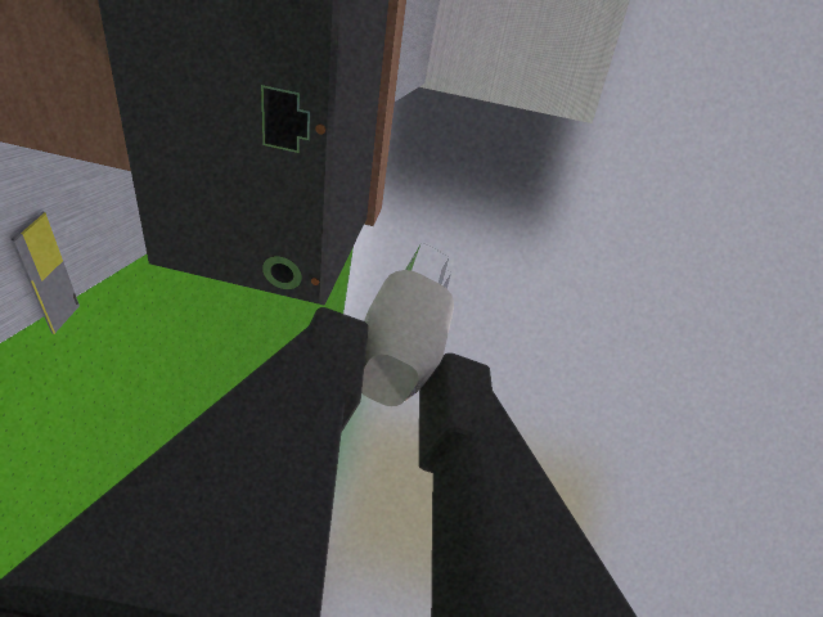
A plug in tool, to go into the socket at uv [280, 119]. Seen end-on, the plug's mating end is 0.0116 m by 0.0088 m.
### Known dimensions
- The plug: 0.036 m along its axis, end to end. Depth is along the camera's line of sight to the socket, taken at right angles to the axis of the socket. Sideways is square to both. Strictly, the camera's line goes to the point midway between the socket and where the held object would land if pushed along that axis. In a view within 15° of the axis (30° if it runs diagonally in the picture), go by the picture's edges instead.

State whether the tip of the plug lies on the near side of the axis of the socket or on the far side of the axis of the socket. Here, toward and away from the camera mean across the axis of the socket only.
far side
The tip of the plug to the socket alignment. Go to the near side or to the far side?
near side
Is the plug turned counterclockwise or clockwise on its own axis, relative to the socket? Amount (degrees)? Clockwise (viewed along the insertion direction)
clockwise, 17.4 degrees
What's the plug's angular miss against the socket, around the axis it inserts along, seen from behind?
17.4 degrees clockwise
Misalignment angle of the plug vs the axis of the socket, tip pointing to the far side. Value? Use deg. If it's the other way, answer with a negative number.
3.4
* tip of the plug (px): (423, 268)
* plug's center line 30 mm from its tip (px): (394, 359)
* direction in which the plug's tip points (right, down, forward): [0.19, -0.58, 0.79]
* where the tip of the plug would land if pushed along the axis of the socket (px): (429, 248)
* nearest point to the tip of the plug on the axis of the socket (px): (266, 135)
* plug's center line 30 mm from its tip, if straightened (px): (392, 366)
